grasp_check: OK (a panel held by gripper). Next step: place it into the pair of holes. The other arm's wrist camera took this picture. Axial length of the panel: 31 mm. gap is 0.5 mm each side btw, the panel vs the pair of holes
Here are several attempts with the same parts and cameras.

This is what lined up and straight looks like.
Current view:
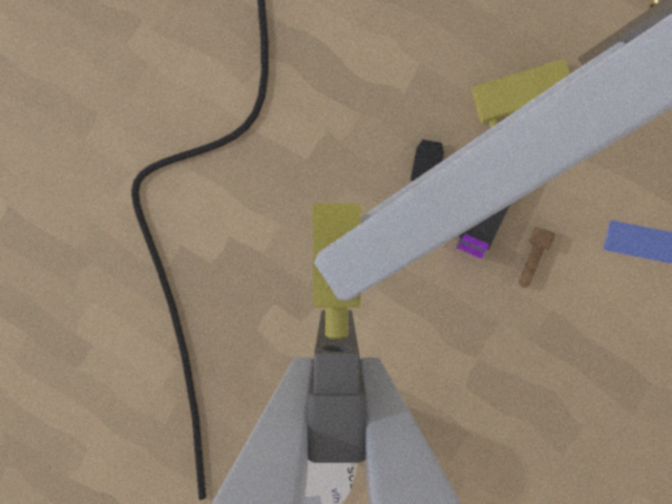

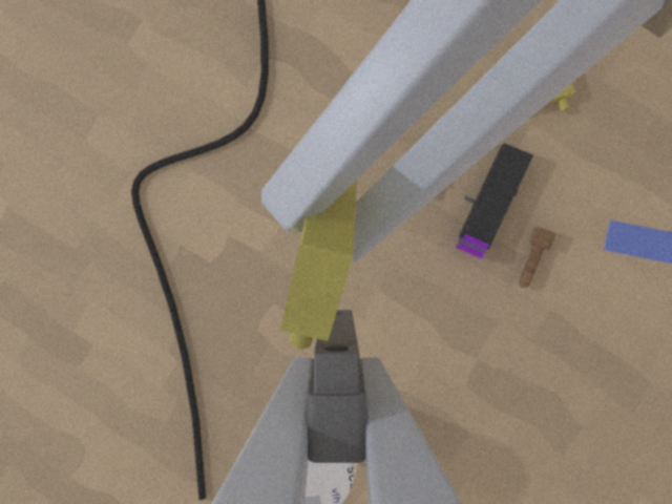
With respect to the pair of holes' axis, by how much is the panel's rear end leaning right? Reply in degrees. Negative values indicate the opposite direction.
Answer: 12

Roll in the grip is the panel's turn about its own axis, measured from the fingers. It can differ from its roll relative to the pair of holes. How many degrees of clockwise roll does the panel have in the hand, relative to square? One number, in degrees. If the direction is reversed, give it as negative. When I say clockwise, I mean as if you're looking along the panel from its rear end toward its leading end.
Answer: -31

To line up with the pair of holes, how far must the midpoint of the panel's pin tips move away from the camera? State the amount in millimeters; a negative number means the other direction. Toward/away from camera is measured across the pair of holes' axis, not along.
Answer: 2.5

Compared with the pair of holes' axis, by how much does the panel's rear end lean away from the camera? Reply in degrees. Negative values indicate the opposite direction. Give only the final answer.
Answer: -31

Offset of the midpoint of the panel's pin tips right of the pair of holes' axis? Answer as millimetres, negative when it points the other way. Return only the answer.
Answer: -7.1

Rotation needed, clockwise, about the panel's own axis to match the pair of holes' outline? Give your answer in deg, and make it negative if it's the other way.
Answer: 0

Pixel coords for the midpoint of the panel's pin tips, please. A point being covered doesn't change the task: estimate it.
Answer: [310, 284]

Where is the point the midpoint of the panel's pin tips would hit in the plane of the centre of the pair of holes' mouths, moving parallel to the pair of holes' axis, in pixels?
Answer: [310, 329]

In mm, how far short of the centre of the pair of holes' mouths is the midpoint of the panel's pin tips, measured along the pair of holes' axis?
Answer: 12.2 mm

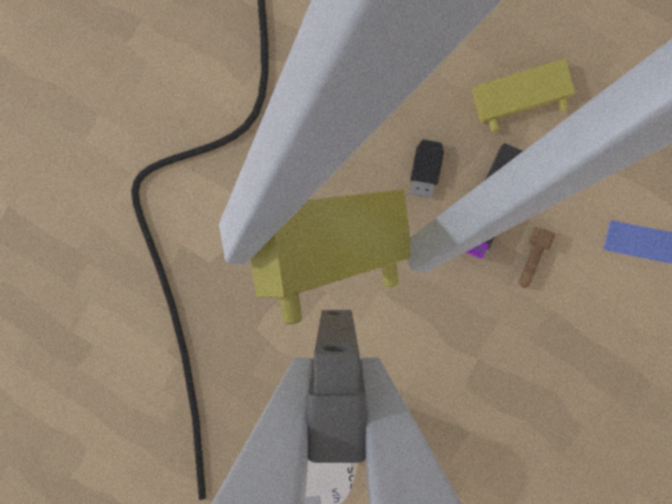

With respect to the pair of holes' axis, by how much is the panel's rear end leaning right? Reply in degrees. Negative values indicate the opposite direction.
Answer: -8

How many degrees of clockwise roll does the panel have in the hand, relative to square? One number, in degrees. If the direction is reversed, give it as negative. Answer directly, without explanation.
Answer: -11

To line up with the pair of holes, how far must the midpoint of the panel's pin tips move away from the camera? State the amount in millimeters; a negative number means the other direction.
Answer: -7.8

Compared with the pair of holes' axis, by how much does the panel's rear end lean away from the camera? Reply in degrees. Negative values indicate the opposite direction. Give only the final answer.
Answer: -2

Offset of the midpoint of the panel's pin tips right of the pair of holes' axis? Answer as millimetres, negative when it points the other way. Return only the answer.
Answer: 3.2

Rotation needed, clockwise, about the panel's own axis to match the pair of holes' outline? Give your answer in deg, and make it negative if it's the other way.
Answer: -41

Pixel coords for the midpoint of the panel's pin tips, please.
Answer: [348, 302]

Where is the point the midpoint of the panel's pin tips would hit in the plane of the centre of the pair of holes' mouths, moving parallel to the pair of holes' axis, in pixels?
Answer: [348, 321]

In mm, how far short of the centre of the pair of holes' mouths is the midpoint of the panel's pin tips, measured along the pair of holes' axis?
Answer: 5.8 mm

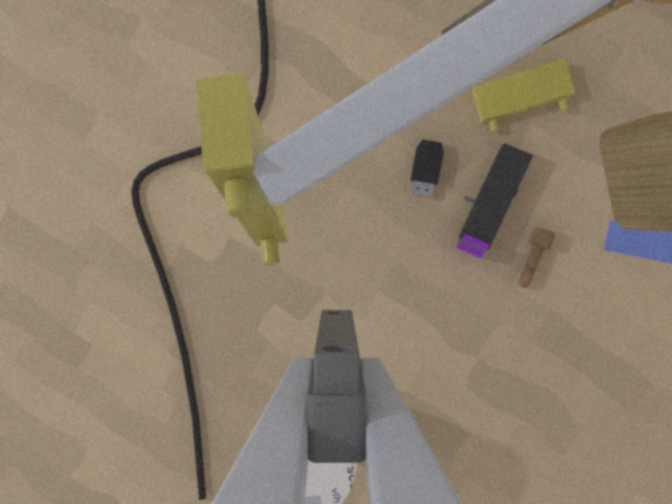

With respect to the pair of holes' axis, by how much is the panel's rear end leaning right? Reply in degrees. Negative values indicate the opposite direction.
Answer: -7

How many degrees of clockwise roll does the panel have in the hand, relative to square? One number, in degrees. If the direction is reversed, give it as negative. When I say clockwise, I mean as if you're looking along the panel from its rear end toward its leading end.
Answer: 18

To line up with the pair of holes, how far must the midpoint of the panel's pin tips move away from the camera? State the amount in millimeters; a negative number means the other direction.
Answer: 5.9

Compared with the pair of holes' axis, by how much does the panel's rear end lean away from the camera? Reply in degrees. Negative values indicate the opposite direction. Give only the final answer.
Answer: 19

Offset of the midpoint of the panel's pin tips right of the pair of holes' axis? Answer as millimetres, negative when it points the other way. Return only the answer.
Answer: -20.8

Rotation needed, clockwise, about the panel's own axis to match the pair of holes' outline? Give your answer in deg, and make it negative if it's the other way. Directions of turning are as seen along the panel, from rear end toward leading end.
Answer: 0

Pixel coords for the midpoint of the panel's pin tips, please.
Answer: [258, 243]

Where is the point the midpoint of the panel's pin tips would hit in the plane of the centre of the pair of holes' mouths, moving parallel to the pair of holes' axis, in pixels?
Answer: [258, 333]

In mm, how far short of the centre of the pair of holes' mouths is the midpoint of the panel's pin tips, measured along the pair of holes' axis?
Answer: 23.5 mm

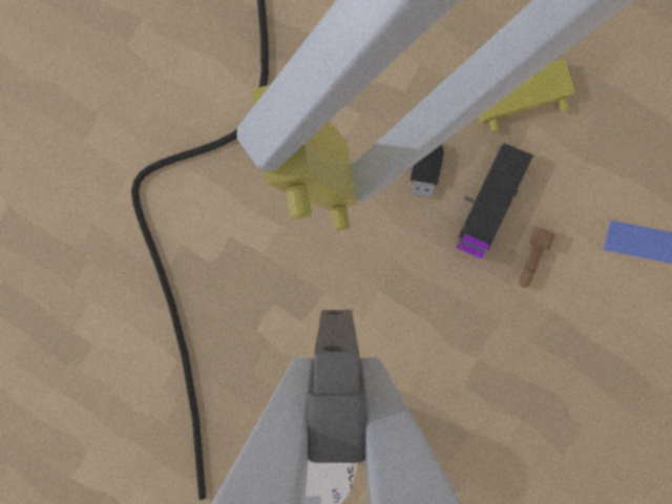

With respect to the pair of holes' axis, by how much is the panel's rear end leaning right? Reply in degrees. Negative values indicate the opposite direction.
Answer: -9

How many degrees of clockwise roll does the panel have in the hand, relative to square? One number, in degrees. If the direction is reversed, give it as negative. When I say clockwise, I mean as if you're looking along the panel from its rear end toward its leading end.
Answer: -8

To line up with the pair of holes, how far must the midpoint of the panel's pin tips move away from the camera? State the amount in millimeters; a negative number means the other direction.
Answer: -3.5

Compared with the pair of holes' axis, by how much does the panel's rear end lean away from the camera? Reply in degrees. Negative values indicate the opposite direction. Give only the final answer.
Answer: 7

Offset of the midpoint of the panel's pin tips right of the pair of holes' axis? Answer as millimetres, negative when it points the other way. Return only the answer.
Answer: -3.1

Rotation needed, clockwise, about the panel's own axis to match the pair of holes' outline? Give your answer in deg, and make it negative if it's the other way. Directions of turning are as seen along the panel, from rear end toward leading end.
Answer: -13

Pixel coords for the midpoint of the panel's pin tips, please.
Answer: [325, 224]

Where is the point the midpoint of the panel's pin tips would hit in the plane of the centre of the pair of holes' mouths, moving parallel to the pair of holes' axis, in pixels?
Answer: [325, 324]

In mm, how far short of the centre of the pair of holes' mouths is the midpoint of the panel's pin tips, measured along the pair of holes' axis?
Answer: 28.2 mm

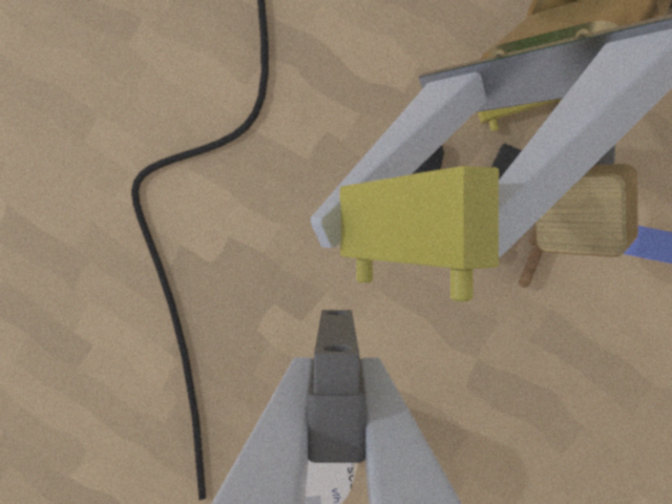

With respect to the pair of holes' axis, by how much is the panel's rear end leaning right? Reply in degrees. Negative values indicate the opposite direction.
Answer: -1

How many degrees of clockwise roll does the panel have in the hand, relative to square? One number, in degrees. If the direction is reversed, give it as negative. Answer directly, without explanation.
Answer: 19

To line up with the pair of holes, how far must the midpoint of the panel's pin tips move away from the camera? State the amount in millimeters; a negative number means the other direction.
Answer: -1.6

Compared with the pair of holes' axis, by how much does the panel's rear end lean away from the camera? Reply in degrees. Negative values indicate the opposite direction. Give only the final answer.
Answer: 0

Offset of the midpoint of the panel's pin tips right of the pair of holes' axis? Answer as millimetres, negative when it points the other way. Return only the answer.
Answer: 19.0

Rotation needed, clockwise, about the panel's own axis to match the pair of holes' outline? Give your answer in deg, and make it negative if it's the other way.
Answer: 27

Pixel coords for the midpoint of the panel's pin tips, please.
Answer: [406, 290]

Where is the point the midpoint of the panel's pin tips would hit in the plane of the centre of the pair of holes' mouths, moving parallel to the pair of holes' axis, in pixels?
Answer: [406, 327]

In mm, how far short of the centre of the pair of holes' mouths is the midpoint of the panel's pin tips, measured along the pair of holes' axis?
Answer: 10.3 mm

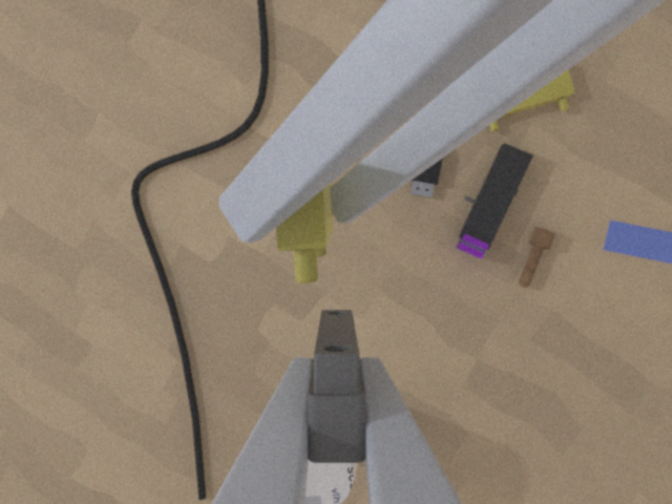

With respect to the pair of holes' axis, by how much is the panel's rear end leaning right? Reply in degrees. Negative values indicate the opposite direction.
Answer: -3

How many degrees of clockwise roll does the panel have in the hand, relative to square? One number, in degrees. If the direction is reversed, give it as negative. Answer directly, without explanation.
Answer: -23

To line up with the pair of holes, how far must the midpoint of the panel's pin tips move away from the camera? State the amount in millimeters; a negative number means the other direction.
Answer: 1.9

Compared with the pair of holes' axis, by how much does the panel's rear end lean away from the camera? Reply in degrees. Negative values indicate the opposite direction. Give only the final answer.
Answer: -3

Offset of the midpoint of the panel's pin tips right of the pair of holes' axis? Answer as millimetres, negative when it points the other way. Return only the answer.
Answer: -6.2

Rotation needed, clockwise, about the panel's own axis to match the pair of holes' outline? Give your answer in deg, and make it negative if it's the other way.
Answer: -1

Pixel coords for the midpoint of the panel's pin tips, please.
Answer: [313, 267]

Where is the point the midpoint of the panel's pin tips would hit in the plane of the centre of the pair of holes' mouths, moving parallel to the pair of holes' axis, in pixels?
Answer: [313, 329]

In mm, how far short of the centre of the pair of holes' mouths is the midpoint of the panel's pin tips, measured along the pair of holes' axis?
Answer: 16.9 mm

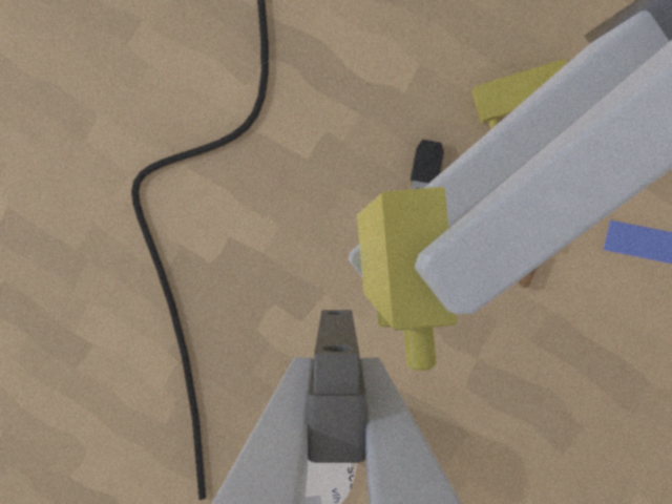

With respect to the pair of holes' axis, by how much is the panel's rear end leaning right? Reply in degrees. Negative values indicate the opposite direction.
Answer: -5

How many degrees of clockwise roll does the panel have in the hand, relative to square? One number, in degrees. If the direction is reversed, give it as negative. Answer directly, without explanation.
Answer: 7

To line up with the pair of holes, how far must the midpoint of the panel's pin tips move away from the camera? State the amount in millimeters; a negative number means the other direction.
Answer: 26.9

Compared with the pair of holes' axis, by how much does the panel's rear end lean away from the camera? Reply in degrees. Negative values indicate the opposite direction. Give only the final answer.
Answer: 2

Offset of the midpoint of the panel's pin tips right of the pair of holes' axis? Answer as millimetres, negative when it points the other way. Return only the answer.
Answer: 15.8

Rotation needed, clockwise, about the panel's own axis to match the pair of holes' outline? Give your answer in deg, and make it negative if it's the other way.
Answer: 2

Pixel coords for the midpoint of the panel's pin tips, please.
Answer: [401, 342]

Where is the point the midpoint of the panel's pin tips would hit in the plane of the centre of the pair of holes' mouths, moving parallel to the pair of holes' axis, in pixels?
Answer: [401, 354]

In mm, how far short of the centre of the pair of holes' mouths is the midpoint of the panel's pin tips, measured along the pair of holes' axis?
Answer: 2.6 mm
